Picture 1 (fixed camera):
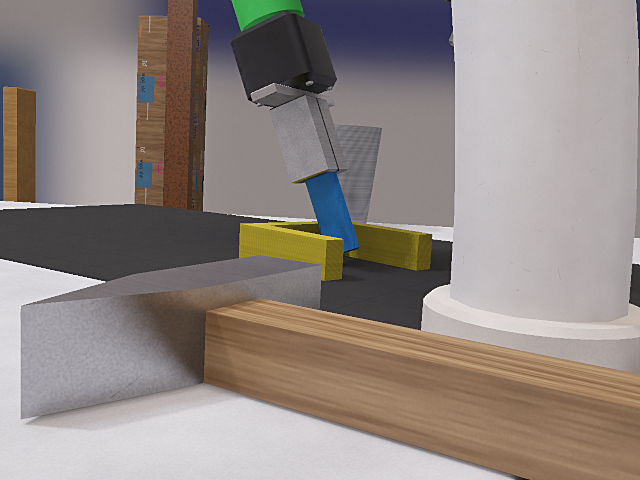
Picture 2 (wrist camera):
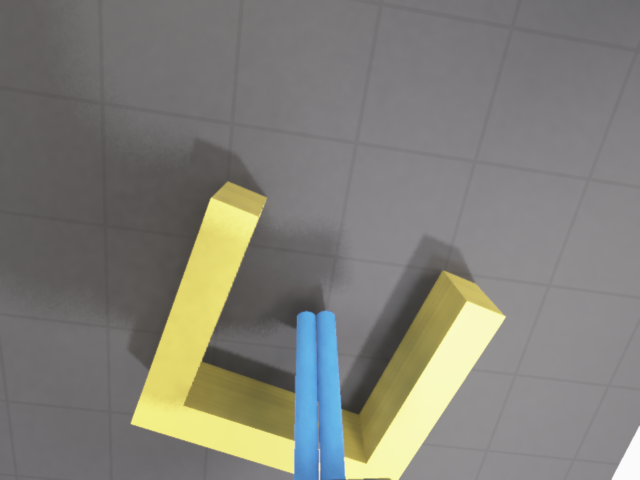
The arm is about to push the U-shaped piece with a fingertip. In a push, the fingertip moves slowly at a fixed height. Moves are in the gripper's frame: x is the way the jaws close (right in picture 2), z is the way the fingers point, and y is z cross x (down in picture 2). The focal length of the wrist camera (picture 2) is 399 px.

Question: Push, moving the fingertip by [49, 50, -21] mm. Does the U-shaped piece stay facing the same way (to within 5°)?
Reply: No.

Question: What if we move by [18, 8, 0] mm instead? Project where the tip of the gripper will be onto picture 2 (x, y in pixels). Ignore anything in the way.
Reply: [365, 337]
